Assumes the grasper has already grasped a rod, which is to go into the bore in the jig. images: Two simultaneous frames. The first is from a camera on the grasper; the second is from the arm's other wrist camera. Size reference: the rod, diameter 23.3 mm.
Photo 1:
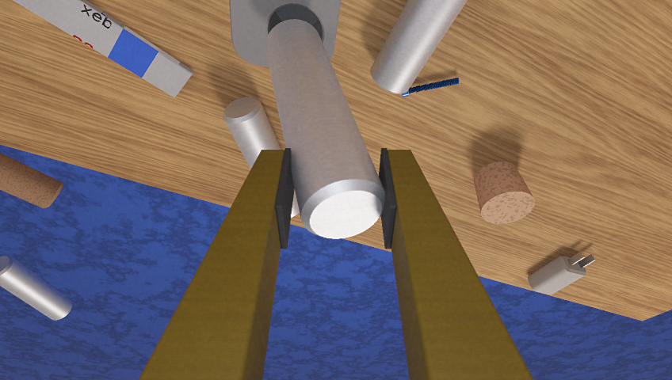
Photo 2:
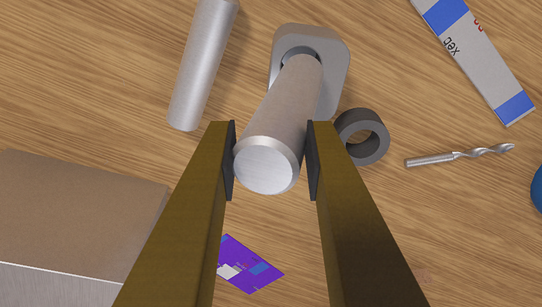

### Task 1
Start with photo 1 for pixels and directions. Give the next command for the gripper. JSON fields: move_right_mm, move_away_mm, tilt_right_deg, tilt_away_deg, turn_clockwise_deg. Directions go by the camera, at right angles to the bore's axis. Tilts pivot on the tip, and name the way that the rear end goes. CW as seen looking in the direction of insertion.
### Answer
{"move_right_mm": 0.3, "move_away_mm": 0.1, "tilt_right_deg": -12, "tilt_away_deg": 3, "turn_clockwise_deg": 0}
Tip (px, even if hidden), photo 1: (292, 45)
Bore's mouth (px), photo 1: (295, 33)
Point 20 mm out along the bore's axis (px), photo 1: (291, 57)
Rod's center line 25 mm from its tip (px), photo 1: (302, 77)
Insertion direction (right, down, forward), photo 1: [-0.01, -0.75, 0.67]
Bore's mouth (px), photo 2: (301, 67)
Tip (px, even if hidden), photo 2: (303, 73)
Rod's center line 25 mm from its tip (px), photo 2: (296, 90)
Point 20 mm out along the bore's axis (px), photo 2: (304, 79)
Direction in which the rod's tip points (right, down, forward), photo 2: [0.22, -0.54, 0.81]
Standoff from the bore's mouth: 10 mm
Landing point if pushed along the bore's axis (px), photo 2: (301, 67)
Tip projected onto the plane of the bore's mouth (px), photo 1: (294, 33)
